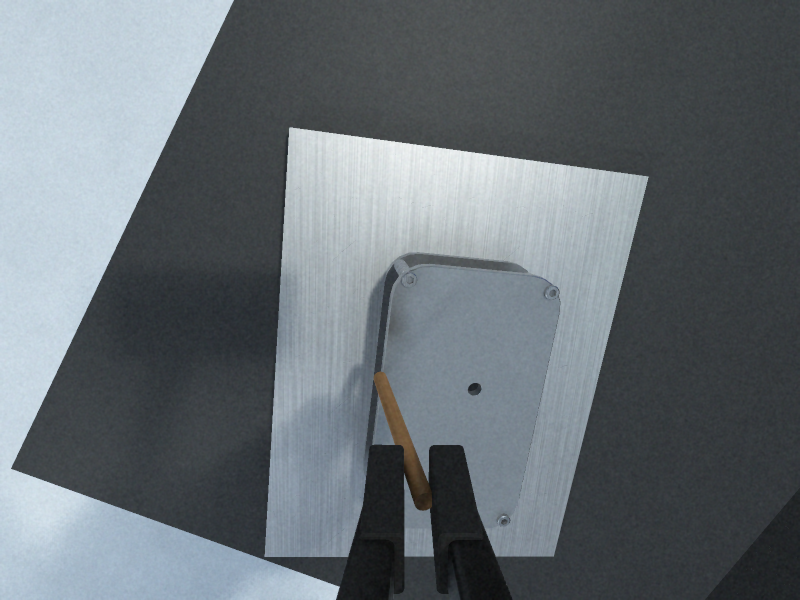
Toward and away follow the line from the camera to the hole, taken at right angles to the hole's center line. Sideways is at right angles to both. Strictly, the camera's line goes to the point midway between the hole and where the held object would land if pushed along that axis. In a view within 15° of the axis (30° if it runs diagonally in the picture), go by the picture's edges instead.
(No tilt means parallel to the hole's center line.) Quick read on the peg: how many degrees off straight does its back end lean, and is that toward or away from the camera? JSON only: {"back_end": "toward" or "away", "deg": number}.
{"back_end": "away", "deg": 2}
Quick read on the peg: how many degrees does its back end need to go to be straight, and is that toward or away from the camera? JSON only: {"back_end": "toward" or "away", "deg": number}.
{"back_end": "toward", "deg": 2}
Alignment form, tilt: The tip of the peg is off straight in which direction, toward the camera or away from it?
The tip is off straight by 2° toward the camera.
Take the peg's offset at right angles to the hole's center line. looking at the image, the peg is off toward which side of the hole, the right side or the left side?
the left side
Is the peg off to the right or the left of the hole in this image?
The left
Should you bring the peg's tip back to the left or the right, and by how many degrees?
The right, 3°
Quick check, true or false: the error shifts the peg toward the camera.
True
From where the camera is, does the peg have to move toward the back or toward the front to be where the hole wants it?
back
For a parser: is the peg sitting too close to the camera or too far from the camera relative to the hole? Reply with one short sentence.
It is too close to the camera.
